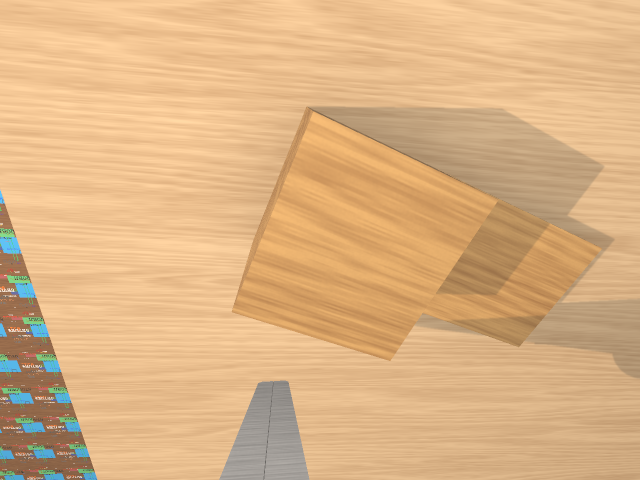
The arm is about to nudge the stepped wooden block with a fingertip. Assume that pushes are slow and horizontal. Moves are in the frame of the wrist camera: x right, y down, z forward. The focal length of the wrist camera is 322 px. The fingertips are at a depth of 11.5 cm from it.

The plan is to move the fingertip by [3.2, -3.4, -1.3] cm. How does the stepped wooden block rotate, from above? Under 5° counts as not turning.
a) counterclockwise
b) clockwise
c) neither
c

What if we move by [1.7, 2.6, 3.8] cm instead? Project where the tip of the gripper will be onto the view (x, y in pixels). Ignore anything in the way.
[321, 403]

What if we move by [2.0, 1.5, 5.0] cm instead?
[326, 371]

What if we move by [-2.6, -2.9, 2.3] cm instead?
[222, 294]

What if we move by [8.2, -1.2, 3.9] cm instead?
[456, 325]

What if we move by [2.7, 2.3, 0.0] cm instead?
[349, 450]

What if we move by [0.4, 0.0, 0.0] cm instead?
[284, 387]

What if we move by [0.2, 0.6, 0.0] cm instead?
[279, 403]
